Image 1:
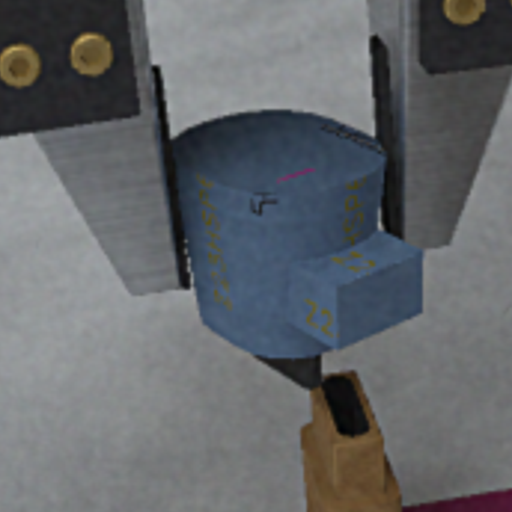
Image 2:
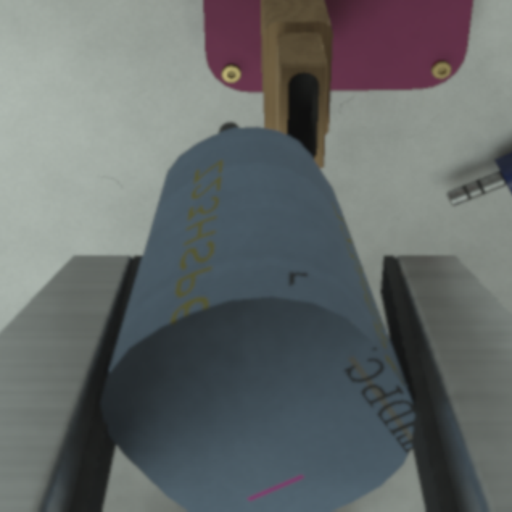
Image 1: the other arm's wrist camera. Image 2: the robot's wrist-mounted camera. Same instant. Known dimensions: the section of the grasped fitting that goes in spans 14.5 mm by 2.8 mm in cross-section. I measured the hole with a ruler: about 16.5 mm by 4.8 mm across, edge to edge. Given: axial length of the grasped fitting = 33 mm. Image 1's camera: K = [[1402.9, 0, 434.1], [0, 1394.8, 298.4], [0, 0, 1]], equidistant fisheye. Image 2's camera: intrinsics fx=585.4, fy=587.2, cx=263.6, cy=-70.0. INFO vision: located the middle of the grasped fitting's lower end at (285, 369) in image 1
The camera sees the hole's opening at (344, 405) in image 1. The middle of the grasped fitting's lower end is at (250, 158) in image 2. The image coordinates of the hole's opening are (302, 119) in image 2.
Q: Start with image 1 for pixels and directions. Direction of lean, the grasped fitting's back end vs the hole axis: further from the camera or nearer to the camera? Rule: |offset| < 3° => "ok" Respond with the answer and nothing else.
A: ok
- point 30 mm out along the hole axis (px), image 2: (328, 303)
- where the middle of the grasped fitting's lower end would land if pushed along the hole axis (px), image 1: (289, 415)
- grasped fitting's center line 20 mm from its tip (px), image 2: (257, 288)
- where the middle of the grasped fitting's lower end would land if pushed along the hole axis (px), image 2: (249, 122)

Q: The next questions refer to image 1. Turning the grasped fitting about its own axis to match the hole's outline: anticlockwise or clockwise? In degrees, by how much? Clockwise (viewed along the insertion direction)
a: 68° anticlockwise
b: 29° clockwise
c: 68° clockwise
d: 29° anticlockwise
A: b

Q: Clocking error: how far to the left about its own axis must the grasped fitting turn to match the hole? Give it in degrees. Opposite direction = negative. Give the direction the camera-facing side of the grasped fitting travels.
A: 29

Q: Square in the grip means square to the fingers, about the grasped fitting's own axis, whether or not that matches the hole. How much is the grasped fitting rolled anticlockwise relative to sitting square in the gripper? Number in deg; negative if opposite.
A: 29
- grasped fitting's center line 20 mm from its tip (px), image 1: (279, 239)
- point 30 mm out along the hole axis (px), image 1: (332, 214)

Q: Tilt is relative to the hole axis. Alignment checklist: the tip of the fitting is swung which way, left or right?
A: left

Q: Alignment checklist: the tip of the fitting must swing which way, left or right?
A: right
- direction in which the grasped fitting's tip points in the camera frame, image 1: [-0.01, 0.88, 0.48]

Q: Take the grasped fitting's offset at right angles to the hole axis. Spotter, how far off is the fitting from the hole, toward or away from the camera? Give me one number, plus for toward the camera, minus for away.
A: +1.5 mm
